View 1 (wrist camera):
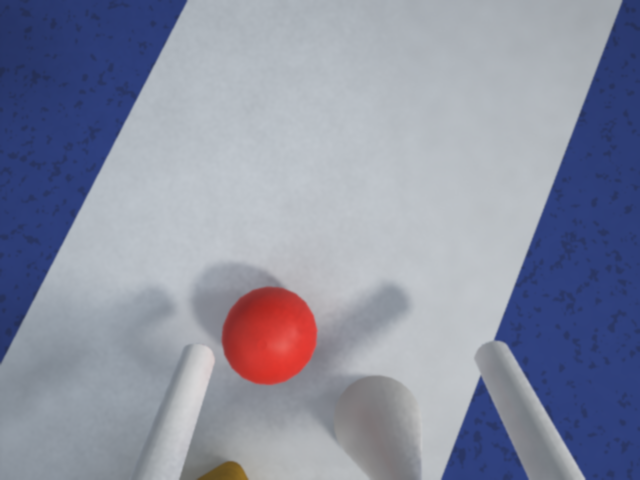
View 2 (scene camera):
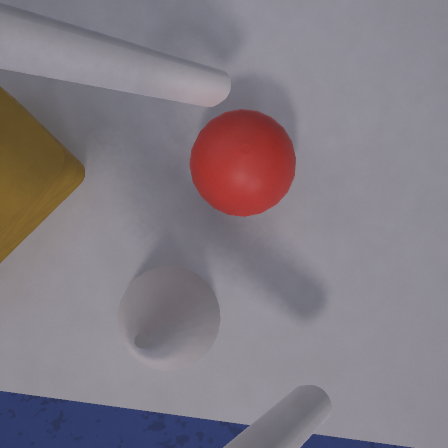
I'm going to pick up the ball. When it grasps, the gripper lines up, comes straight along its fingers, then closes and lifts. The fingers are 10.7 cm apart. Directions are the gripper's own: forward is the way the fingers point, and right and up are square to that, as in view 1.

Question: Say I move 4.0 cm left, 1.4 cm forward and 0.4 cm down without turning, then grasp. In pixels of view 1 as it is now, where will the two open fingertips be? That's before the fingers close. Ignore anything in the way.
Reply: (136, 333) and (371, 331)

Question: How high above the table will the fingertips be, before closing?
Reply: 2.9 cm

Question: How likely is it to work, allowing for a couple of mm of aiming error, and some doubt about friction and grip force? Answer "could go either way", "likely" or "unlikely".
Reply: could go either way

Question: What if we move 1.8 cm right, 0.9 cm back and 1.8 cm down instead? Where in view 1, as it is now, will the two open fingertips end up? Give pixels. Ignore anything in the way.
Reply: (259, 398) and (514, 395)

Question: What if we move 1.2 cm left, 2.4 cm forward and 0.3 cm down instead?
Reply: (204, 314) and (428, 312)

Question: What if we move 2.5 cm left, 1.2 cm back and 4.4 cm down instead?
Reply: (171, 435) and (404, 433)

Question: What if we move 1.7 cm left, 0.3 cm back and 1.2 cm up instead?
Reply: (162, 340) and (441, 338)

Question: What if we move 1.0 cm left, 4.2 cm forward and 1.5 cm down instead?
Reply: (223, 304) and (418, 302)

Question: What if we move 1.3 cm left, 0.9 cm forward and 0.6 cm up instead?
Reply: (185, 324) and (438, 322)

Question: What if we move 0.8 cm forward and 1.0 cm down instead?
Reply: (223, 352) and (460, 350)

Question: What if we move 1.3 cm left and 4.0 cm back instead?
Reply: (136, 466) and (484, 462)
